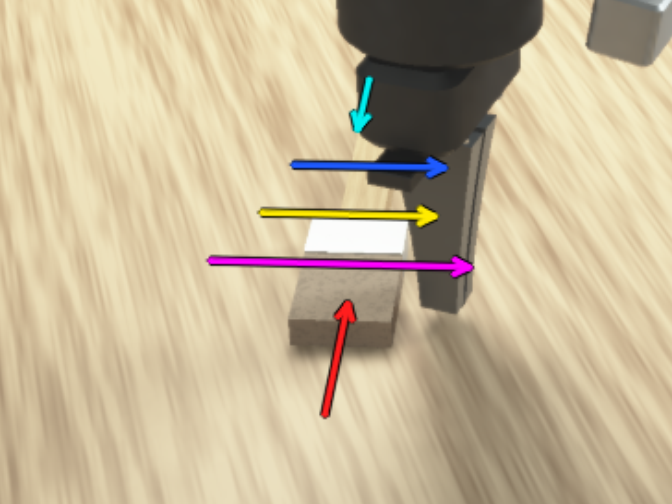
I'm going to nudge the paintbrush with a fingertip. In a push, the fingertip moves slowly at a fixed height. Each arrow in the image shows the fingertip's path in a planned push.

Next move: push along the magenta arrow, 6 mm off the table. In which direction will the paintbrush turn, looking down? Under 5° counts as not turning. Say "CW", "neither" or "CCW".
CCW
